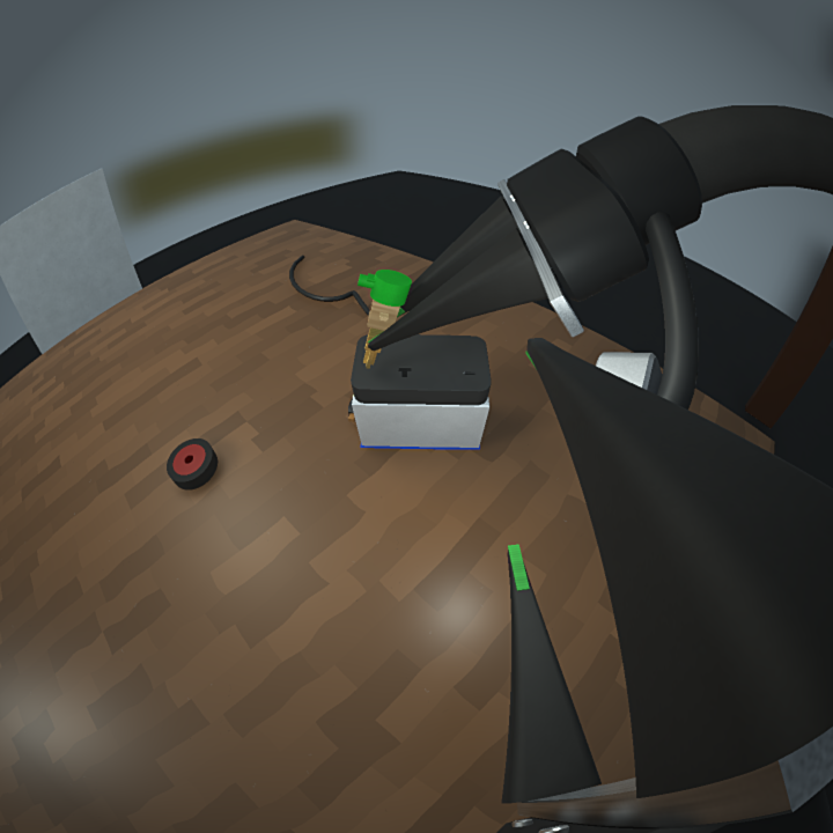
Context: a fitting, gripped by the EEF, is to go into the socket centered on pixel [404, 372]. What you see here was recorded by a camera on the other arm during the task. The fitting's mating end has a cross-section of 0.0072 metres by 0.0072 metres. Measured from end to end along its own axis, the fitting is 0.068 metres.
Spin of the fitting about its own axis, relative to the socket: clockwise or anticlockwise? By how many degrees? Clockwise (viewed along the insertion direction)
Unclear from this view: probably between 26 degrees clockwise and 7 degrees anticlockwise. A closer look or another angle would help.

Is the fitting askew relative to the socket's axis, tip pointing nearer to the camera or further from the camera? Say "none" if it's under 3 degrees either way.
Nearer

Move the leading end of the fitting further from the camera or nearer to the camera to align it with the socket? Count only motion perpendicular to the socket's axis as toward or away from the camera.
Nearer

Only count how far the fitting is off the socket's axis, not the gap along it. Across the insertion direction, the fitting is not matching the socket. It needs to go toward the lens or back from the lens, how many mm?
Toward the lens, 4.2 mm.

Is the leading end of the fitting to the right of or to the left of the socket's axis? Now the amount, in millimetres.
23.9 mm left

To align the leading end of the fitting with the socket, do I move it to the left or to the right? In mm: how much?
23.9 mm right

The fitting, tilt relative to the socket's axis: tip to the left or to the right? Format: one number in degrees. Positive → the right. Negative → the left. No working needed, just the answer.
-18

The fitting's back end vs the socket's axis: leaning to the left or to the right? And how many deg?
18 degrees right
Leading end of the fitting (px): (368, 365)
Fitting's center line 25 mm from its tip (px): (376, 335)
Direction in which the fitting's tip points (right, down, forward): [-0.29, 0.63, 0.72]
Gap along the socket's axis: 6.0 mm
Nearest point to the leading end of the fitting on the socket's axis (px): (404, 366)
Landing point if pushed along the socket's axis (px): (369, 371)
